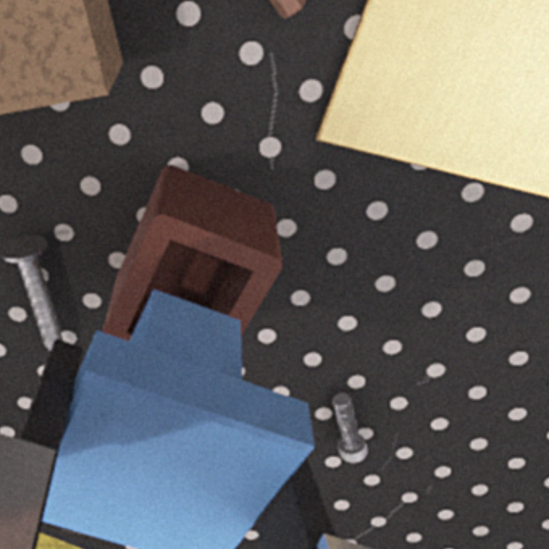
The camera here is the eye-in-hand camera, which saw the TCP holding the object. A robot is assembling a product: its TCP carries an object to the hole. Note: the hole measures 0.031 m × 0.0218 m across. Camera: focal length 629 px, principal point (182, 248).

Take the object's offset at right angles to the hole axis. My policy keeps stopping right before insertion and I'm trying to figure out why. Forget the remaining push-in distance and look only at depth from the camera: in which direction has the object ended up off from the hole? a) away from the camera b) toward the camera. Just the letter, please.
a

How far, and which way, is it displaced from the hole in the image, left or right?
2.4 mm left

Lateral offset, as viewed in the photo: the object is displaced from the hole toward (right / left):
Left
